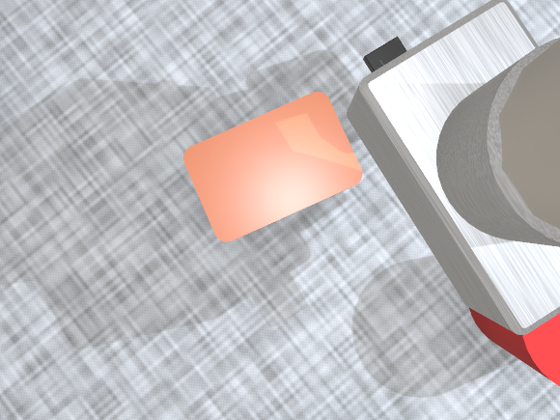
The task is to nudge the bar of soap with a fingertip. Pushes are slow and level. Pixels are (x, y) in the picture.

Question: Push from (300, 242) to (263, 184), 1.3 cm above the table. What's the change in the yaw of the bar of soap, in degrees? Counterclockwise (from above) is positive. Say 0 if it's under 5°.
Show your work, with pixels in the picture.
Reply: In the picture, it goes mostly up.
The center of mass is at (273, 167).
The push's line passes left of the center of mass.
Pushing up, left of the center of mass, turns it clockwise.
Answer: -22
